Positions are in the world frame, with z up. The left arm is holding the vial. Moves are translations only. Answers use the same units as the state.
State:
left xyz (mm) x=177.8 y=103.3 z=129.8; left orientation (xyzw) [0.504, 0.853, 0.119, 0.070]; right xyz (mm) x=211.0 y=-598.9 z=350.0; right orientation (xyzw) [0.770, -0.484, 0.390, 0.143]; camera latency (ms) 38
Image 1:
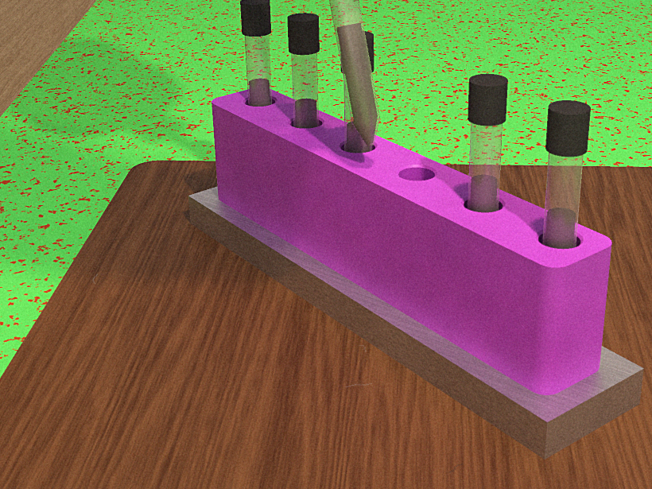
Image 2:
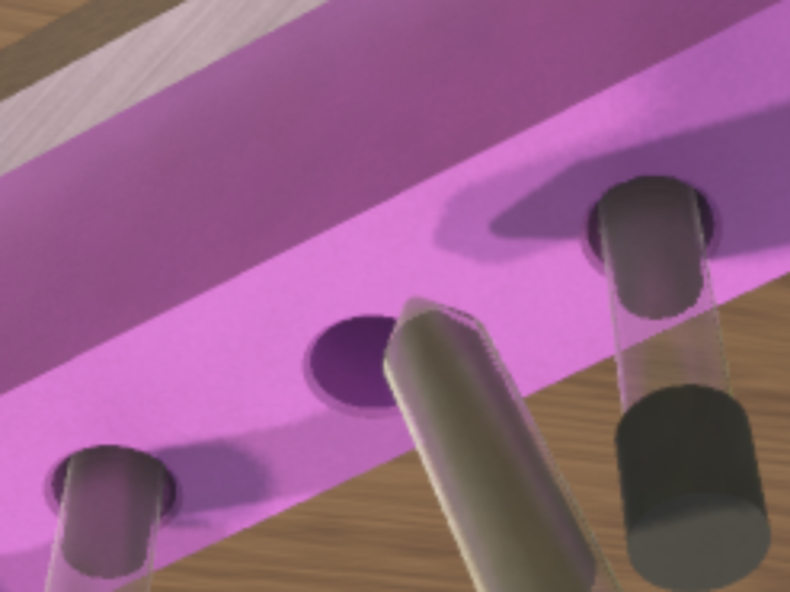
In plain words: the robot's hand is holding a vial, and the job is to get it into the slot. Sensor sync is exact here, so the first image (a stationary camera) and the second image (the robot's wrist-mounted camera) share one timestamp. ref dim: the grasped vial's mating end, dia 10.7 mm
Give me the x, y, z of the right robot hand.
x=211.0 y=-598.9 z=350.0

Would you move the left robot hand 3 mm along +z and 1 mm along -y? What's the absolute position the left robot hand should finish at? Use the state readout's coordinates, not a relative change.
x=177.8 y=102.3 z=132.8

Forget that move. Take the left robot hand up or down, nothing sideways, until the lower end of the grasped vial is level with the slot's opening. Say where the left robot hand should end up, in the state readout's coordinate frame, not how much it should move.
x=177.8 y=103.3 z=119.6
